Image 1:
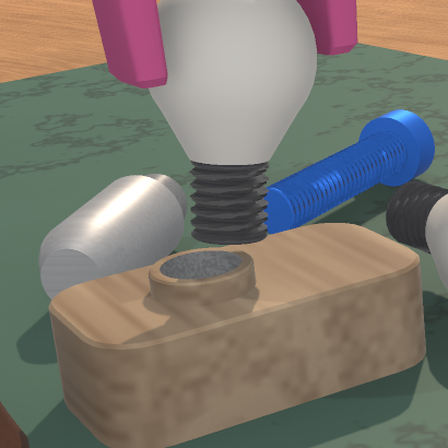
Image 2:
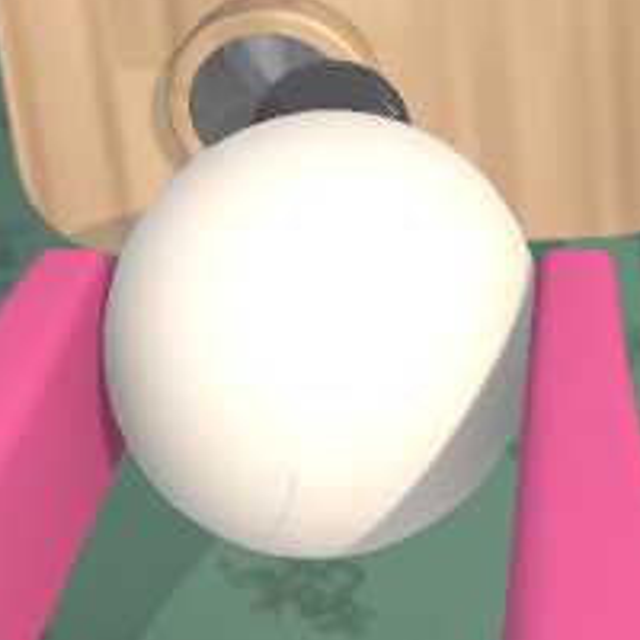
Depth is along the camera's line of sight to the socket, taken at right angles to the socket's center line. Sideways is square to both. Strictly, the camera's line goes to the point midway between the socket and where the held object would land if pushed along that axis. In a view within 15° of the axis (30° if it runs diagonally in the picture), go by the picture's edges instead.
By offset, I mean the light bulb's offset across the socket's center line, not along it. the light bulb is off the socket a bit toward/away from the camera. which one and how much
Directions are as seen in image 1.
away, 2 mm
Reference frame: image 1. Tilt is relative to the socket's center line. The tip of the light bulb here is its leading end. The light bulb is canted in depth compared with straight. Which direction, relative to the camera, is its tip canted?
Toward the camera
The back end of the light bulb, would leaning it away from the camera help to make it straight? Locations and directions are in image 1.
No
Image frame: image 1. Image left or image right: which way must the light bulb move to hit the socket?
Image left
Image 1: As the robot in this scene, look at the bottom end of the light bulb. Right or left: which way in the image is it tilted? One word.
left
